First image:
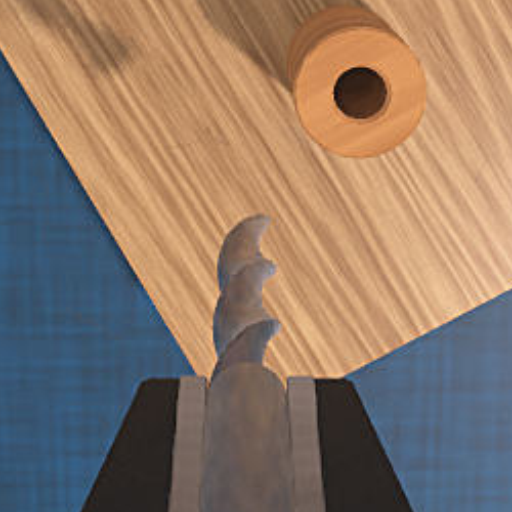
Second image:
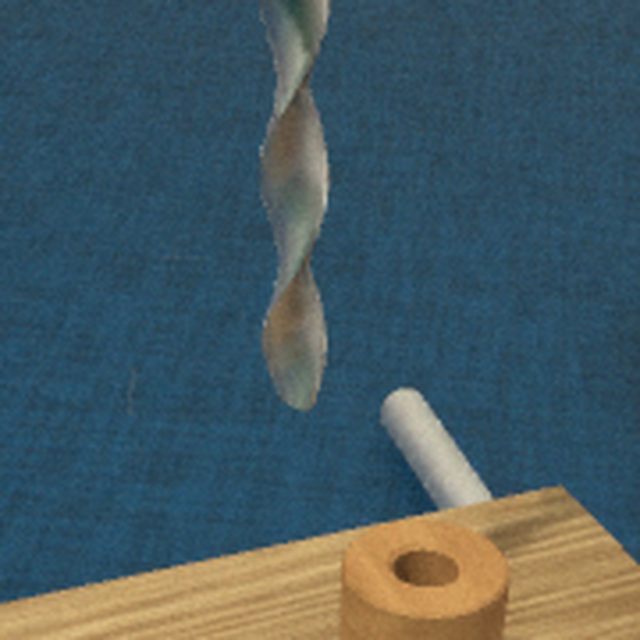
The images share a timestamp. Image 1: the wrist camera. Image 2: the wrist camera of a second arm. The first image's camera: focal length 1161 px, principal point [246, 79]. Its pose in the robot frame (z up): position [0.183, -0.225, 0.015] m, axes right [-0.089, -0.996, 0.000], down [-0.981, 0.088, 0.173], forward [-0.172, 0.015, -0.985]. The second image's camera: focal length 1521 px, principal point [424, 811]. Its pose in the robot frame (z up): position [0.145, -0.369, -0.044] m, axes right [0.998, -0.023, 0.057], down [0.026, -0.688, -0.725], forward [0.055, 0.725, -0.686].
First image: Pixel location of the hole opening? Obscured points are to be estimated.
[360, 93]
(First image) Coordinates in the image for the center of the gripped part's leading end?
[246, 231]
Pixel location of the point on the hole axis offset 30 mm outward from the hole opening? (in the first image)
[388, 146]
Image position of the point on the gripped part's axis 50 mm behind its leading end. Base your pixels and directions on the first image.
[246, 417]
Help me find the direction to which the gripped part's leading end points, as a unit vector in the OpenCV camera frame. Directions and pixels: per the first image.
[0.00, -0.17, 0.98]
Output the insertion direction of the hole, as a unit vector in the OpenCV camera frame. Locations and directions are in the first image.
[0.00, -0.17, 0.98]
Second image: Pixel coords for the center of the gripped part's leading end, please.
[293, 395]
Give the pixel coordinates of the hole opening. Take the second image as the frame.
[426, 564]
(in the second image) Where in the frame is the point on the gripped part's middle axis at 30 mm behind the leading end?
[293, 99]
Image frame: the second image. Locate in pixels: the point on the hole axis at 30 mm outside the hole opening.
[445, 283]
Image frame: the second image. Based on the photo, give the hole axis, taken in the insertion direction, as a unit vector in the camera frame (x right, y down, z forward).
[-0.06, 0.73, 0.69]
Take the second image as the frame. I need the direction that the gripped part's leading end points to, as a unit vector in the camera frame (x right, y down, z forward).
[-0.06, 0.73, 0.69]
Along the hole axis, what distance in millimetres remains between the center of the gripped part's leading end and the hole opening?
9.8 mm
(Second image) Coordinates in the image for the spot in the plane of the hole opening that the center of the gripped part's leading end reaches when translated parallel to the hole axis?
[294, 476]
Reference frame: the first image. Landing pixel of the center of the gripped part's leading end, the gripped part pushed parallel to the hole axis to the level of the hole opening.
[246, 209]
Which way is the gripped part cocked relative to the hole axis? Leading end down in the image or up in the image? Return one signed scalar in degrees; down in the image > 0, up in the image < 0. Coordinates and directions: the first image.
0
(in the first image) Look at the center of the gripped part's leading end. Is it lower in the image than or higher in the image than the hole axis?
Lower
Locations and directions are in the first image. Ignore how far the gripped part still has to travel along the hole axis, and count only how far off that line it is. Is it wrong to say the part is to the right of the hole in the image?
Yes
